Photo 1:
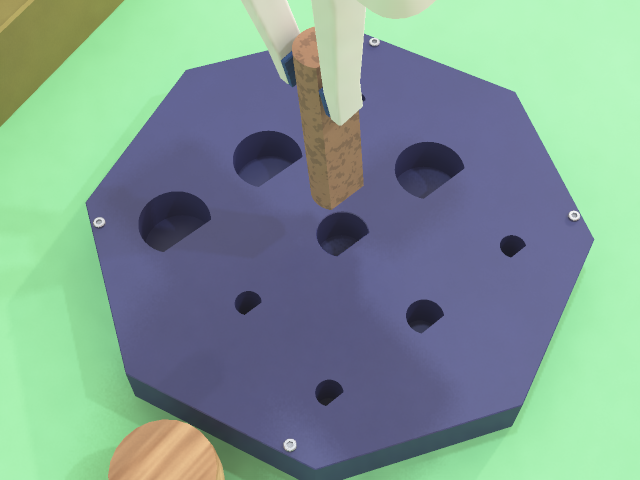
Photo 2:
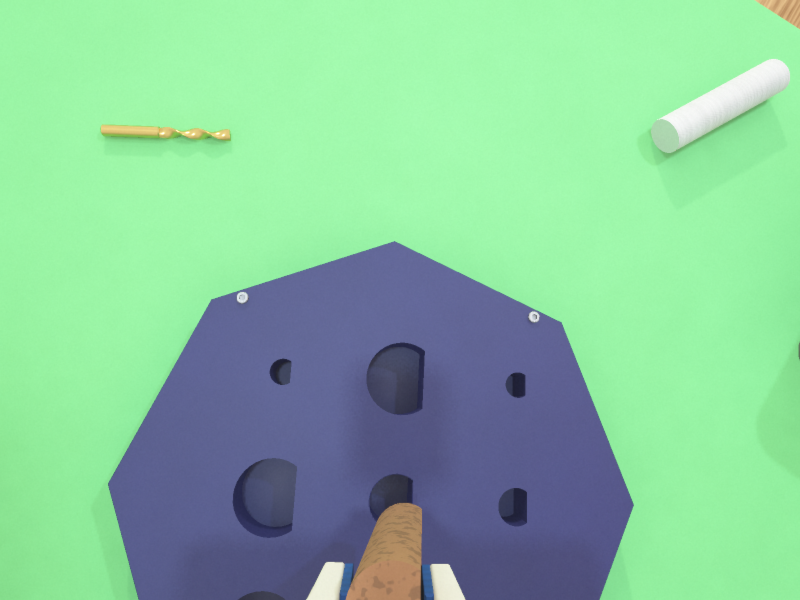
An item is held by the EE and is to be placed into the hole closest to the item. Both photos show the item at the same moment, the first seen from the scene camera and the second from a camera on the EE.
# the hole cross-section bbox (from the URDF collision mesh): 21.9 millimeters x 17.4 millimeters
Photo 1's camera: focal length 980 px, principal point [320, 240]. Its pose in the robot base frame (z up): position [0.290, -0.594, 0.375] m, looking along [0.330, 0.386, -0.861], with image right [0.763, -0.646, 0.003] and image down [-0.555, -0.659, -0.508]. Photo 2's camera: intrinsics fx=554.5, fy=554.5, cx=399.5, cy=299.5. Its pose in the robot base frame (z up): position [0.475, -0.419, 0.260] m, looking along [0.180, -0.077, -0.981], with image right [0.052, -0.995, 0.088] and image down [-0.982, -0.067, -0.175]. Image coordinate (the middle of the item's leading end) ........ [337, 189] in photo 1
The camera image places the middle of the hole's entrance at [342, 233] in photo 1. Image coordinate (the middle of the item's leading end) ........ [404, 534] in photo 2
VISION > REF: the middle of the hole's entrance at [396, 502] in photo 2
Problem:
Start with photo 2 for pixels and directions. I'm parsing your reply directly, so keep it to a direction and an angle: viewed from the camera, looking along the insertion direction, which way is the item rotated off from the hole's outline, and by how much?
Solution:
counterclockwise 2°
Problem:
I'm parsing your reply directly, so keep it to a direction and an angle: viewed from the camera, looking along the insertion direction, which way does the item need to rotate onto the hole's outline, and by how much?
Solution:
clockwise 2°
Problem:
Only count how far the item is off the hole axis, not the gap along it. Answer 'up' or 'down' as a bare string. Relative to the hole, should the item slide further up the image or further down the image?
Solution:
up
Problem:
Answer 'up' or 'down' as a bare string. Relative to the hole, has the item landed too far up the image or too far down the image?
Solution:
down
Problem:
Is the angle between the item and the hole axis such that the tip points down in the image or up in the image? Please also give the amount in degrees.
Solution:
1° down
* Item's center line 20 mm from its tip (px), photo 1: [334, 154]
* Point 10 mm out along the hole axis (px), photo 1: [343, 221]
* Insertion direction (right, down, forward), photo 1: [0.00, 0.51, 0.86]
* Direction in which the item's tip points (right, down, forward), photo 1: [0.08, 0.59, 0.80]
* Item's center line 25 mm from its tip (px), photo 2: [401, 553]
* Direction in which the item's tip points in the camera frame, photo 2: [0.04, 0.19, 0.98]
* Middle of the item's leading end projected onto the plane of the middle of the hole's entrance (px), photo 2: [395, 512]
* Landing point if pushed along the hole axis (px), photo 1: [335, 239]
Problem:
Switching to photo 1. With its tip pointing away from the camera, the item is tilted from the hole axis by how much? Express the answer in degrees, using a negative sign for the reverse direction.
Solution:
-6
